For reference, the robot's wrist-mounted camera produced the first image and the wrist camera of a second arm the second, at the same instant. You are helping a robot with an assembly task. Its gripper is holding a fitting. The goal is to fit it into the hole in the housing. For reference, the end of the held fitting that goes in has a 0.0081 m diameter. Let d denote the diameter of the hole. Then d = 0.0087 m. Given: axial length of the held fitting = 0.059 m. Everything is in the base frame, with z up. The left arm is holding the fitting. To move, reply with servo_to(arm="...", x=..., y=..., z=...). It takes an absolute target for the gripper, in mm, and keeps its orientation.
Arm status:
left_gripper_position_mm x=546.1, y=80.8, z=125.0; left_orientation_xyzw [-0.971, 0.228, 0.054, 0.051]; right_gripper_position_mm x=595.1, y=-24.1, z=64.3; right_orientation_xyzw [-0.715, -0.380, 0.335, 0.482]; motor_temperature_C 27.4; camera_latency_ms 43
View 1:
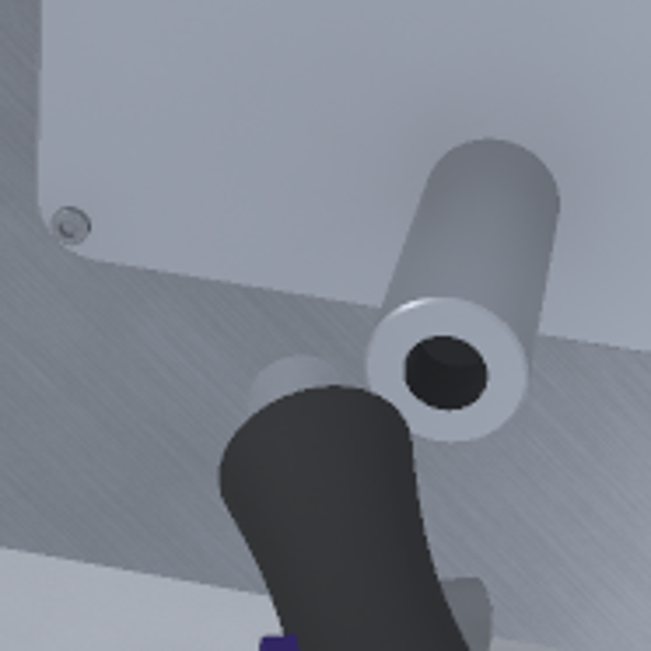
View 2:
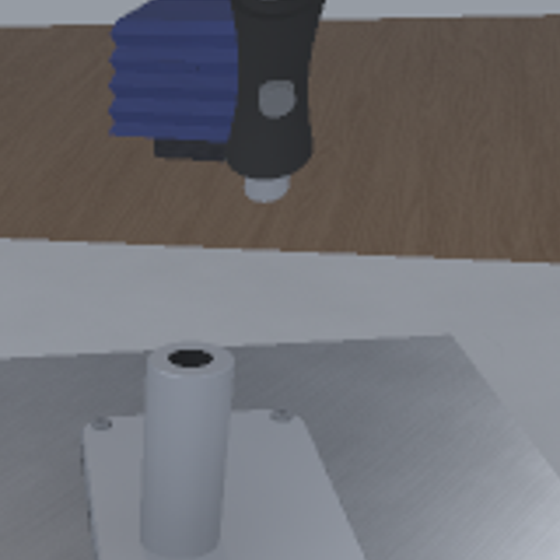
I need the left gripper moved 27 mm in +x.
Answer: servo_to(arm="left", x=573.1, y=80.8, z=125.0)
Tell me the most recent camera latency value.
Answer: 43 ms
